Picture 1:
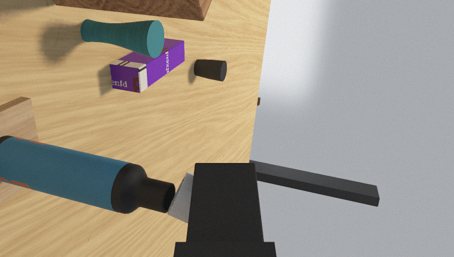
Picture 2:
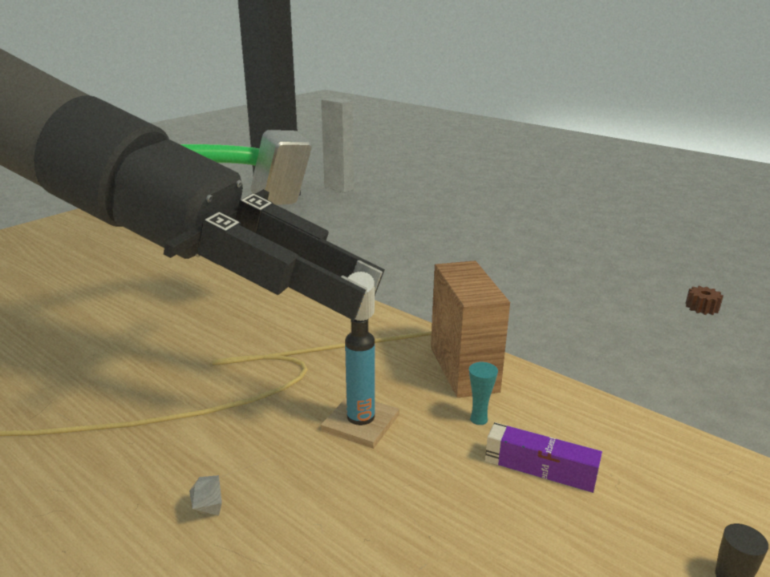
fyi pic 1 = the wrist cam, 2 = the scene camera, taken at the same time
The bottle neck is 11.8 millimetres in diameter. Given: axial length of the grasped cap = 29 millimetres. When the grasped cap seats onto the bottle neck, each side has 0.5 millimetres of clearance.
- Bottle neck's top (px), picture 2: [359, 318]
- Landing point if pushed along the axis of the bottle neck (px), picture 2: [361, 314]
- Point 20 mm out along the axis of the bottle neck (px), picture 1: [218, 210]
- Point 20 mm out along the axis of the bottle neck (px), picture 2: [359, 291]
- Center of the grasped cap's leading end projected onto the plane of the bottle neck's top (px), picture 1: [167, 190]

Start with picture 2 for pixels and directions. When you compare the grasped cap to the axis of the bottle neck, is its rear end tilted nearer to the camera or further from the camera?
Nearer

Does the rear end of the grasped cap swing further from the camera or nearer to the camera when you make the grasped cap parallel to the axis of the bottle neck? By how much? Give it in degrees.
Further, 26°

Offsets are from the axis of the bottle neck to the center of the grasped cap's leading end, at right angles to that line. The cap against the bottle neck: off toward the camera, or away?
away
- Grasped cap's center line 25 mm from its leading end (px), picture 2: [360, 286]
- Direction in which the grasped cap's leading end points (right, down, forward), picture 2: [0.00, 0.60, 0.80]
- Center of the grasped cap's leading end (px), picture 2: [361, 309]
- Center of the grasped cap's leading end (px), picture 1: [177, 192]
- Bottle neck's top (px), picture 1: [169, 198]
